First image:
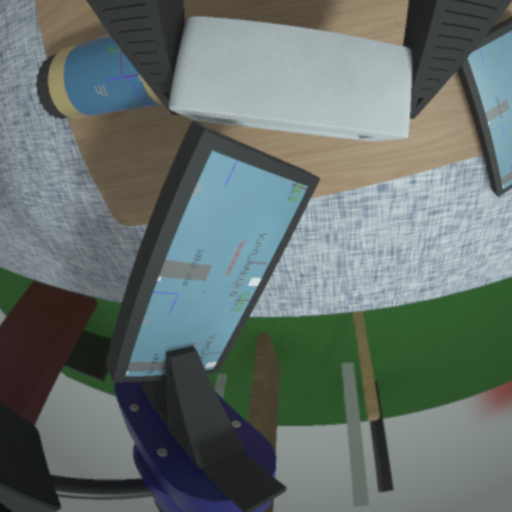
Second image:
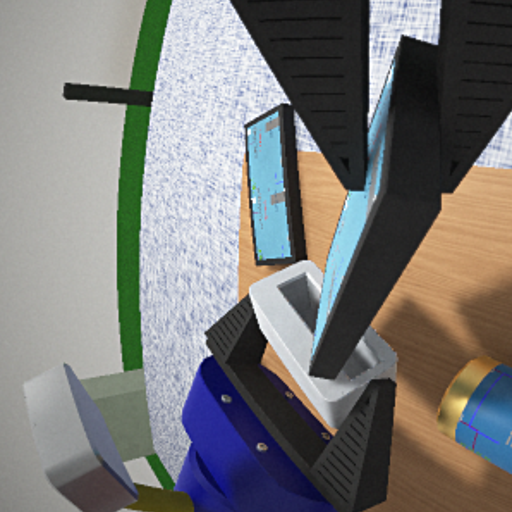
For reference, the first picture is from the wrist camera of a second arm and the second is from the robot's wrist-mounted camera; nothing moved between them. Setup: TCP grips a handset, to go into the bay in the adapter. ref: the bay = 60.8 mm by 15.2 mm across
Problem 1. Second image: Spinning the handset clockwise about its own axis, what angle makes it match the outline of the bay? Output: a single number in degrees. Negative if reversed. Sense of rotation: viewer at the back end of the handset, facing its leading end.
-40
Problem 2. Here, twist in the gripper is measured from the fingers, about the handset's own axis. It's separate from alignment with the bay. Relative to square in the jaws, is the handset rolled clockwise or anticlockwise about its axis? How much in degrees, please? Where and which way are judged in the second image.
2 degrees clockwise
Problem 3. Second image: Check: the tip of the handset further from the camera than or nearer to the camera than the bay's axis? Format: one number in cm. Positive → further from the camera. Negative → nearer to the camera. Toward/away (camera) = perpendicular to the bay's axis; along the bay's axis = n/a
-0.45
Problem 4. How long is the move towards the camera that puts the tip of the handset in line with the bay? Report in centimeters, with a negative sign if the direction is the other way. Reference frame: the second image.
-0.45
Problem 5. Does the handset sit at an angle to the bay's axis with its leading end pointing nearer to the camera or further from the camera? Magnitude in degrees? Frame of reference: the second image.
16 degrees further
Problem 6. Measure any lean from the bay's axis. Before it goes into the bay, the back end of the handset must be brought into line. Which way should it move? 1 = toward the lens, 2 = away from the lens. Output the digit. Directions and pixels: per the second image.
2
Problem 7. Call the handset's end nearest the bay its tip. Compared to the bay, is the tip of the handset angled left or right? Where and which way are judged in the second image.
Left.
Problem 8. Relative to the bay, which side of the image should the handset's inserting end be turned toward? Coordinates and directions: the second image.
Right
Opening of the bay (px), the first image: (281, 127)
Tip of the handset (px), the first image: (264, 153)
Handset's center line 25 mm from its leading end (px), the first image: (234, 215)
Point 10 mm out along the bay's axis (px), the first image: (278, 156)
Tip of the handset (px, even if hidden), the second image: (329, 315)
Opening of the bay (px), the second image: (325, 321)
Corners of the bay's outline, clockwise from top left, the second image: (279, 286), (305, 273), (380, 359), (350, 378)
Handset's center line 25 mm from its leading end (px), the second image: (340, 289)
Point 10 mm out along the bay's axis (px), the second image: (323, 307)
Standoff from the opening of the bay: 0.96 cm
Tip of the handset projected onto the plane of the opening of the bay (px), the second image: (331, 328)
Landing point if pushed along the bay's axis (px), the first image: (267, 126)
